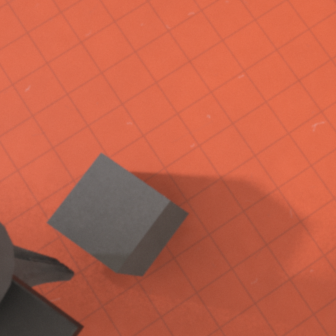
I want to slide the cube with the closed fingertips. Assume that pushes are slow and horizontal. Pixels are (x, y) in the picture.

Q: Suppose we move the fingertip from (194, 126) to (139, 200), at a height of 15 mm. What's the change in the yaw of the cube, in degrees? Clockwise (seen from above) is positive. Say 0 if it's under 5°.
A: 0
